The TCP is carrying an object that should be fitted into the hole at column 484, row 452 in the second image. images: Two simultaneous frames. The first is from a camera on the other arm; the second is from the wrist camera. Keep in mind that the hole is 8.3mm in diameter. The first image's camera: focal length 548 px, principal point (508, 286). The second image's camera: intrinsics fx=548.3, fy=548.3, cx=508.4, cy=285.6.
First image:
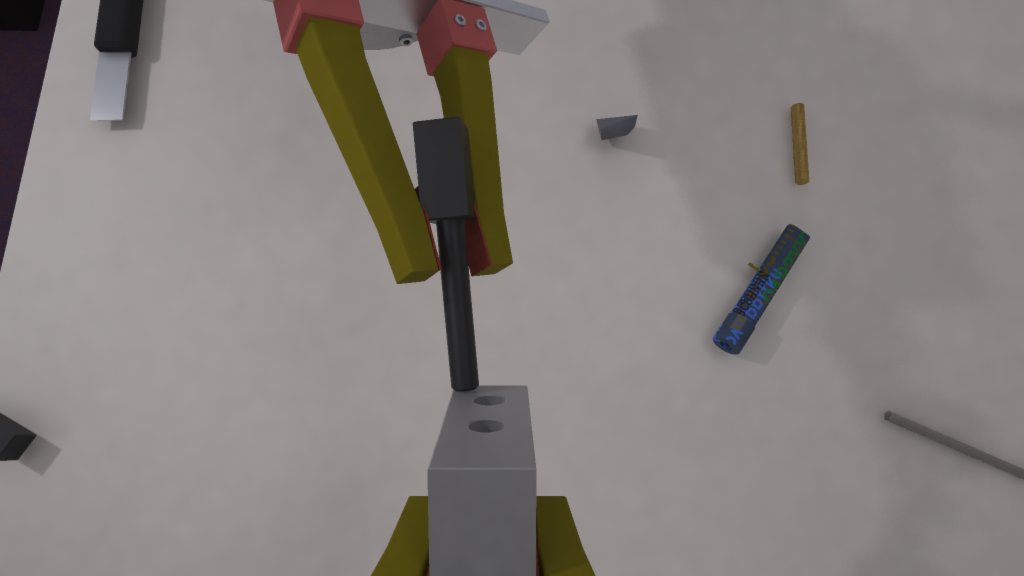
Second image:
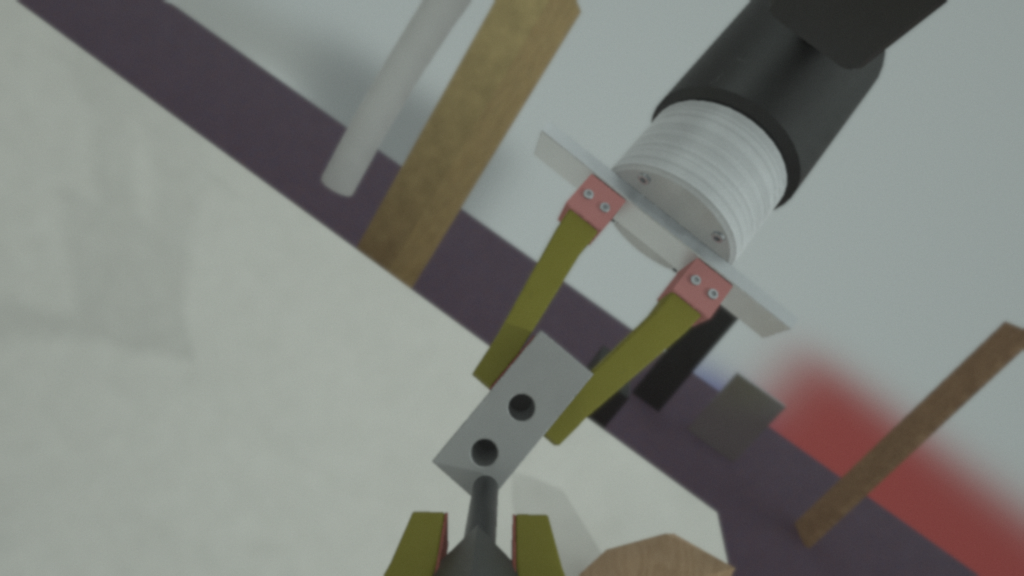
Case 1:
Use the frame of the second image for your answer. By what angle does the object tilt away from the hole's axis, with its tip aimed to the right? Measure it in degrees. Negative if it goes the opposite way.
-0.7

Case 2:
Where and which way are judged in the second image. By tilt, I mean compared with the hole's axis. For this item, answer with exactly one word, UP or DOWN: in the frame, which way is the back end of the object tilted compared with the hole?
DOWN

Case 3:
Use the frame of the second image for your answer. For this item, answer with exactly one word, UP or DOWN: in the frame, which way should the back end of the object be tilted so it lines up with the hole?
UP

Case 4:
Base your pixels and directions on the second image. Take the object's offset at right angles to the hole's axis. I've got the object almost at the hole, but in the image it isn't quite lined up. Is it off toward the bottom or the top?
bottom

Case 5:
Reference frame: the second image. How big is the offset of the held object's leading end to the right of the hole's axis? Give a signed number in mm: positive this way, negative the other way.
0.6
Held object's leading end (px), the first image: (465, 388)
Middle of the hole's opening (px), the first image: (489, 399)
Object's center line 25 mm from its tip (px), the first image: (457, 299)
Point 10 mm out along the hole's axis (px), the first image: (489, 362)
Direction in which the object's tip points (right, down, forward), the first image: [0.09, 1.00, 0.04]
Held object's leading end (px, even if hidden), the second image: (485, 487)
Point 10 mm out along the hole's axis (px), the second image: (482, 458)
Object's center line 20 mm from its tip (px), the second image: (482, 514)
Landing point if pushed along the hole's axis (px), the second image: (485, 487)
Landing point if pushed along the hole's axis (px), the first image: (465, 390)
